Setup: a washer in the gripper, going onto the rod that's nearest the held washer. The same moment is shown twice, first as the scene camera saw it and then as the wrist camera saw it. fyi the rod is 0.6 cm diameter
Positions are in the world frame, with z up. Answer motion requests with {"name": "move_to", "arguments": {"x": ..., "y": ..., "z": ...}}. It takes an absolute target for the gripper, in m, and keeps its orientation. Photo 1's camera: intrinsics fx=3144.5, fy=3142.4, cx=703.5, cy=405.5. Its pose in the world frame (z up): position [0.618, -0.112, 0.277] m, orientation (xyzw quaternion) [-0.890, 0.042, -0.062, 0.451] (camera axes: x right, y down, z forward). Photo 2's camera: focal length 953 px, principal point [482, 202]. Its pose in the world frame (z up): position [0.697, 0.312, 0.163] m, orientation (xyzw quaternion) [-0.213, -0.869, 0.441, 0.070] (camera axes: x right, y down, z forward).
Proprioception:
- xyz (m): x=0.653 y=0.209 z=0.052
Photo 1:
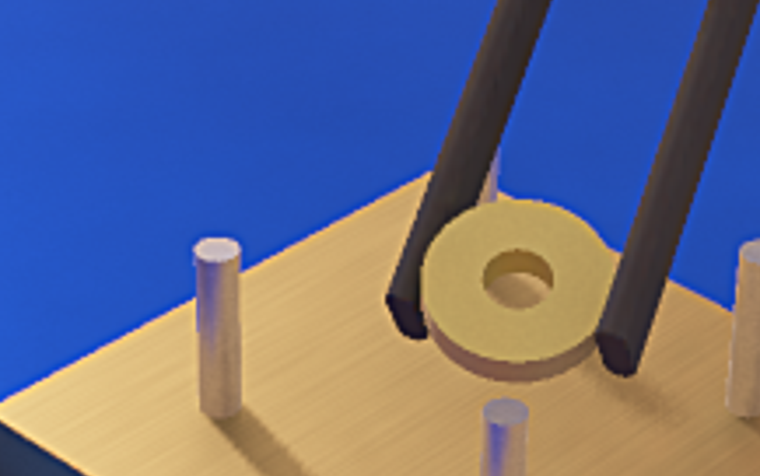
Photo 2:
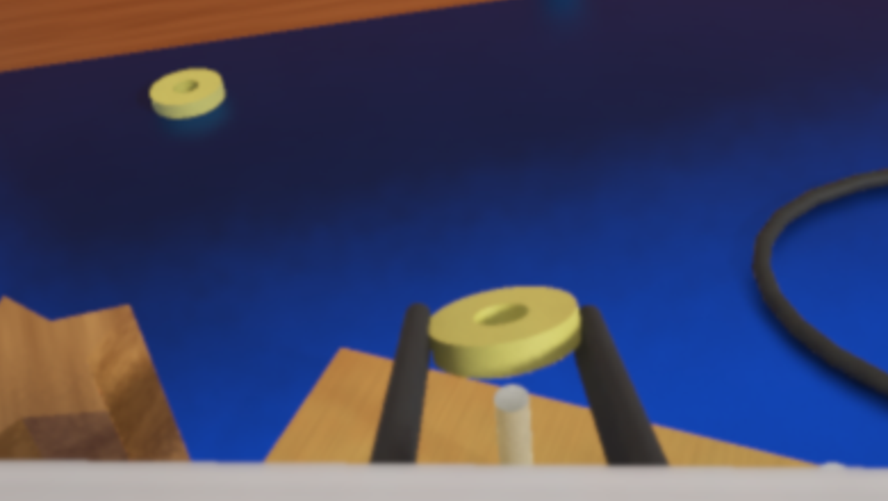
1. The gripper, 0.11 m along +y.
{"name": "move_to", "arguments": {"x": 0.653, "y": 0.319, "z": 0.052}}
